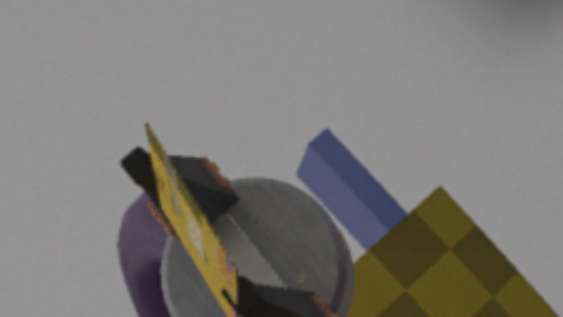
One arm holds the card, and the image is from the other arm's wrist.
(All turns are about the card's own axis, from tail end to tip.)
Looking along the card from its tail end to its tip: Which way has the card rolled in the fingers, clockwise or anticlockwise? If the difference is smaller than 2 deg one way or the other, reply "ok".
Anticlockwise

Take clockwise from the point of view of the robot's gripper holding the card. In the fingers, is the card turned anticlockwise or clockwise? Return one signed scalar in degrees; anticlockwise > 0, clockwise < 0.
7

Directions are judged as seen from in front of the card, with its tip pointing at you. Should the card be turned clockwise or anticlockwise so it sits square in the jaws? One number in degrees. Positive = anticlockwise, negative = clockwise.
7
